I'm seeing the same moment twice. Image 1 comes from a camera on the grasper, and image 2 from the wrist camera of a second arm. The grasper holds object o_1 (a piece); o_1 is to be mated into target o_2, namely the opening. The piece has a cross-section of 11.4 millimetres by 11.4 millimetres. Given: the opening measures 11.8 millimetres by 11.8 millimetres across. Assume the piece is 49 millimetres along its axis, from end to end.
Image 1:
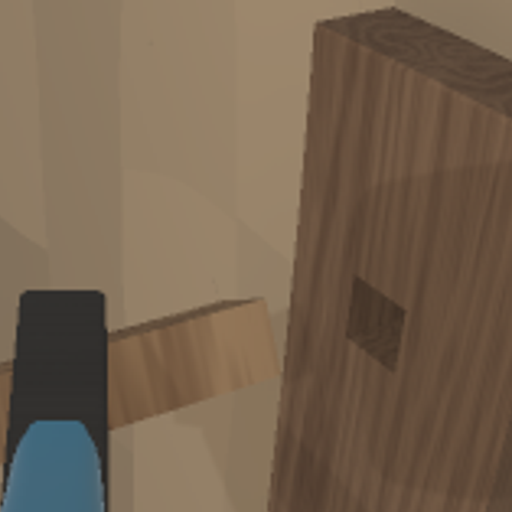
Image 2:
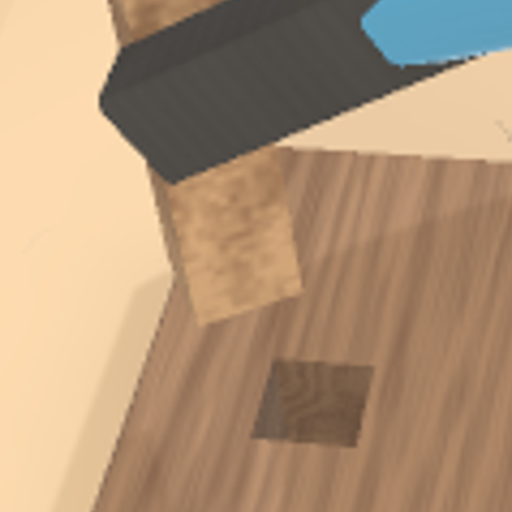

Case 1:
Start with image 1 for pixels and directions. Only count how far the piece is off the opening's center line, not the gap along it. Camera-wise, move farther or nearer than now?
Nearer
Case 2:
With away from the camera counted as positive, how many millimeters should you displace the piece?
-4.5 mm
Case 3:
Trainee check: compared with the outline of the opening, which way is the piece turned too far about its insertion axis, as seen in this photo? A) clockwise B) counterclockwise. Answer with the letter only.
B
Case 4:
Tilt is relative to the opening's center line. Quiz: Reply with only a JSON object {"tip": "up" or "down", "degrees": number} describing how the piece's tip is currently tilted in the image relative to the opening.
{"tip": "down", "degrees": 3}
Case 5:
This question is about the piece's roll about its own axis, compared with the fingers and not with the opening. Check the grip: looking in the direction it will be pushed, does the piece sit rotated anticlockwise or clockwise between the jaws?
It sits rotated anticlockwise between the jaws.
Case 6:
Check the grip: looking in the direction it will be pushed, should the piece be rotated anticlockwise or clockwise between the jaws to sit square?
It should be rotated clockwise between the jaws.
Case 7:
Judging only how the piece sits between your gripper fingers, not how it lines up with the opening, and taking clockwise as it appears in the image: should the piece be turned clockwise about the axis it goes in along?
Yes
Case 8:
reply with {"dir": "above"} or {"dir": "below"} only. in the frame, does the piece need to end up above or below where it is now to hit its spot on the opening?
{"dir": "below"}
